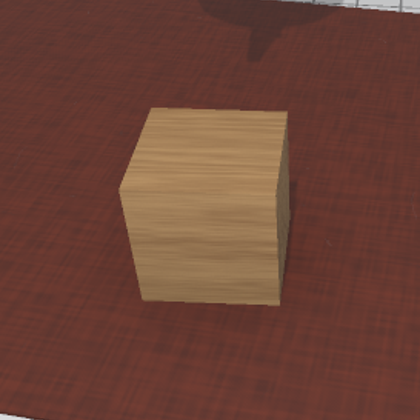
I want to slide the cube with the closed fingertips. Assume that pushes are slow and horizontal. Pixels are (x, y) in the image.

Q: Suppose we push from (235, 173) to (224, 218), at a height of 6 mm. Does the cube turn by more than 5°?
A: No.
